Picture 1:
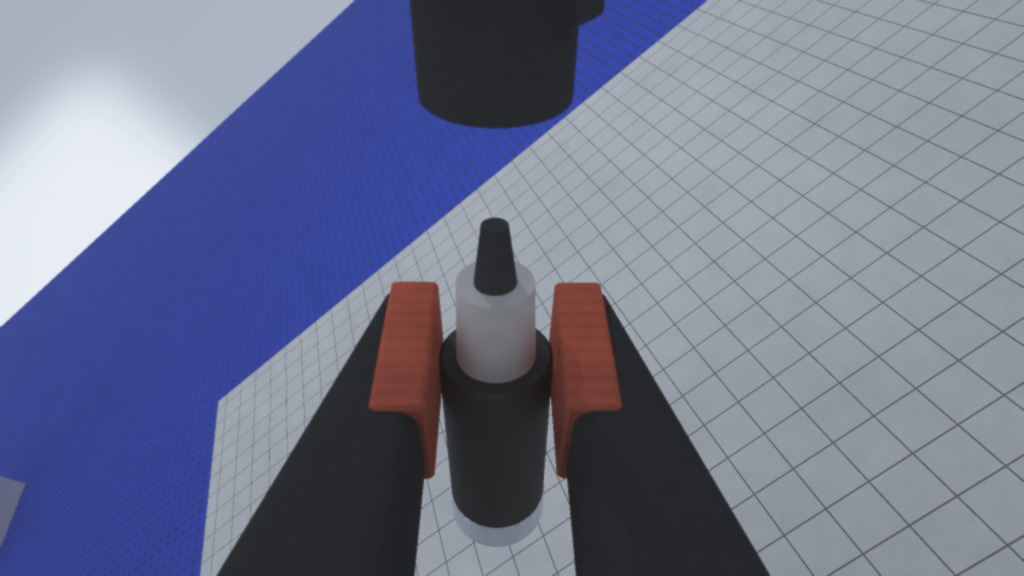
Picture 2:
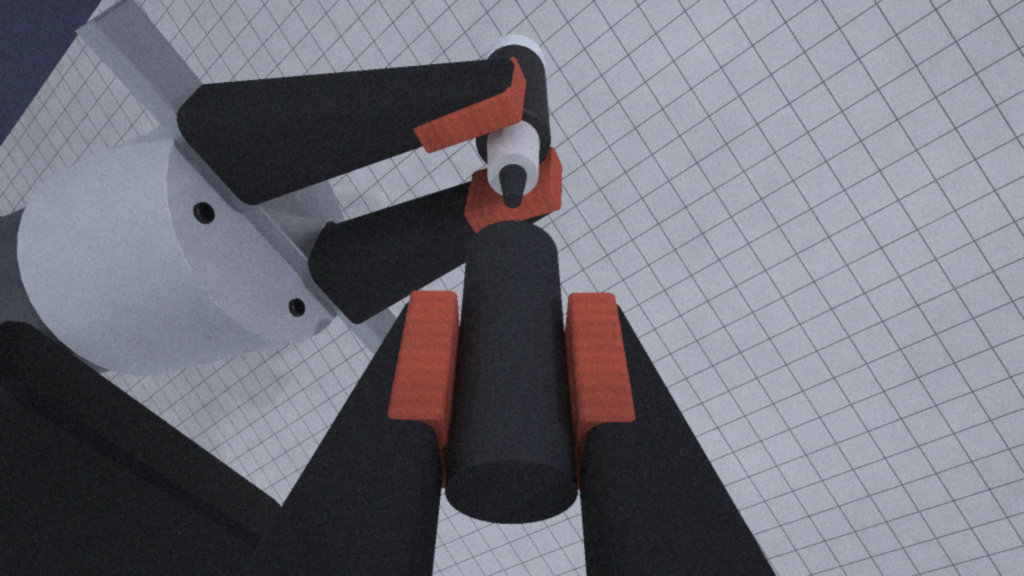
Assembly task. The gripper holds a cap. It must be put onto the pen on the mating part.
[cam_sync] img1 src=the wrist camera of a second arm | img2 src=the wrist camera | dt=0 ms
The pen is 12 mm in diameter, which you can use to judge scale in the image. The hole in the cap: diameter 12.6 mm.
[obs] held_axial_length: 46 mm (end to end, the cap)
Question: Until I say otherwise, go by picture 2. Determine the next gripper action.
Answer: It's lined up and straight, so slide it straight on.
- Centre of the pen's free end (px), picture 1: (494, 225)
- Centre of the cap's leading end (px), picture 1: (496, 96)
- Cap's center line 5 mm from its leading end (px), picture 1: (495, 48)
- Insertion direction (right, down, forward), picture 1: [-0.01, 0.77, 0.64]
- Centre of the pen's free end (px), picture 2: (512, 201)
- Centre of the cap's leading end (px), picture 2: (512, 255)
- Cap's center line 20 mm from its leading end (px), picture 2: (511, 339)
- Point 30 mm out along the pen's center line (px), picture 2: (511, 308)
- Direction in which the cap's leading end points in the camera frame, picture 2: [0.00, -0.69, 0.72]
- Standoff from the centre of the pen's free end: 16.5 mm
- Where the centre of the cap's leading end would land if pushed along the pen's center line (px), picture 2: (512, 202)
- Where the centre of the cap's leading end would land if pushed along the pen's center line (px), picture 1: (497, 225)
